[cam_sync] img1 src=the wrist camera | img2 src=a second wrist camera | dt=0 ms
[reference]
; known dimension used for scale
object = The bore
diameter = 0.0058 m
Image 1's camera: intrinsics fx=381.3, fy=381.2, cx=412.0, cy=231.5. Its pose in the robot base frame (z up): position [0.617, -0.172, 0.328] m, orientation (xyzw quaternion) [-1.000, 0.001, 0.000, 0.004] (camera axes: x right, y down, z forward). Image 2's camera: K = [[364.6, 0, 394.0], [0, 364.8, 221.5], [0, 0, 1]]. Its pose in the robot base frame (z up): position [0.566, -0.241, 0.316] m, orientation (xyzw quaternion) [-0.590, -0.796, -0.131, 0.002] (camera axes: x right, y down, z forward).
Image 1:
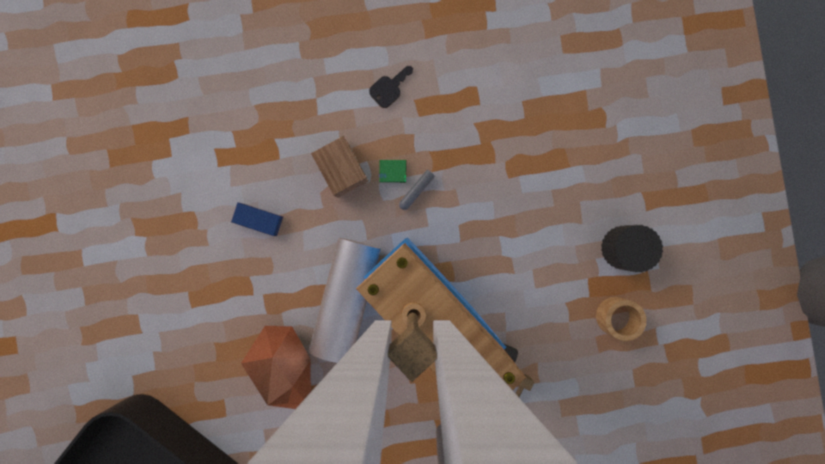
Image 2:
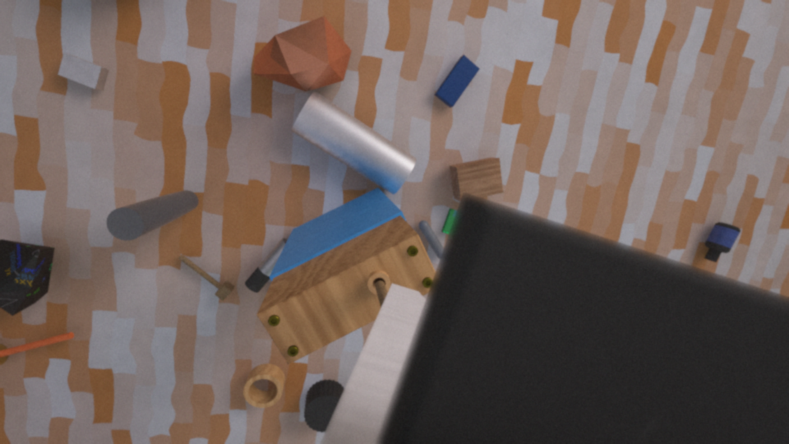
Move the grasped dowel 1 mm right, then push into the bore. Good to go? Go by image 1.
Yes. It's already straight, so go ahead.
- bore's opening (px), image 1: (413, 315)
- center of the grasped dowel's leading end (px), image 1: (412, 318)
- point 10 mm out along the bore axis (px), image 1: (413, 321)
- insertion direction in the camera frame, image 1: [0.00, 0.01, 1.00]
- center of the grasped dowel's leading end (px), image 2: (379, 285)
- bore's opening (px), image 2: (379, 283)
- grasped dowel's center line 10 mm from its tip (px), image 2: (382, 294)
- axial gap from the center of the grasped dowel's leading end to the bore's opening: 3 mm
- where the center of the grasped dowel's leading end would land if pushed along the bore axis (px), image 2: (378, 282)
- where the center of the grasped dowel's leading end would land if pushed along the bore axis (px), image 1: (412, 316)
